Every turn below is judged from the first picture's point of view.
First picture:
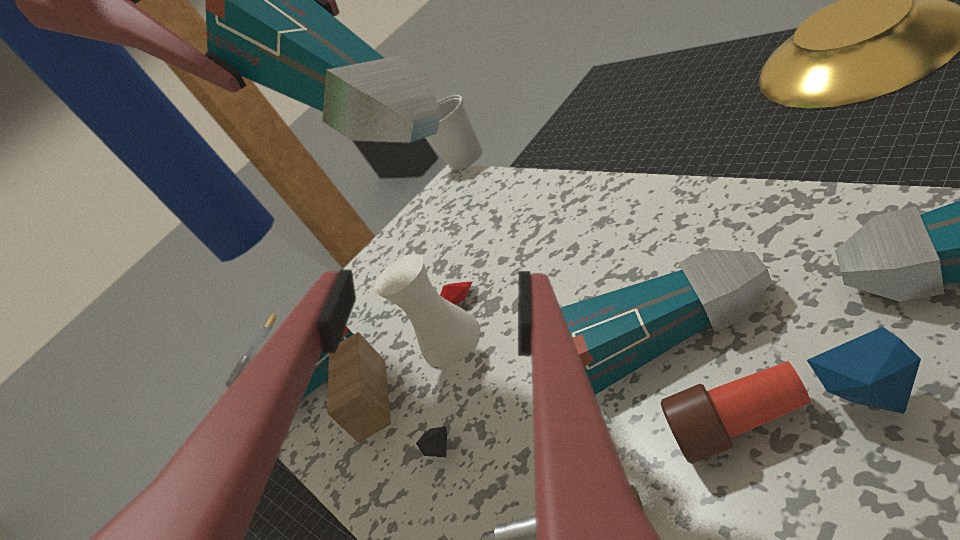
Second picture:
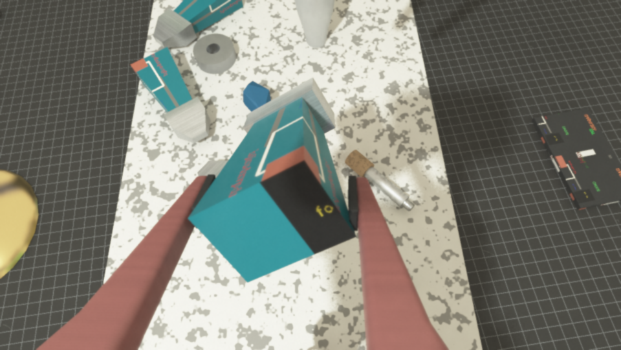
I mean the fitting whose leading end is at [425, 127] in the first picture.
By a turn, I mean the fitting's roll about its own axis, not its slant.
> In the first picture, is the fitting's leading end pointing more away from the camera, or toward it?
Toward
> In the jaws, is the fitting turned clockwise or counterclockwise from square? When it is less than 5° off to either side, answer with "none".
Clockwise
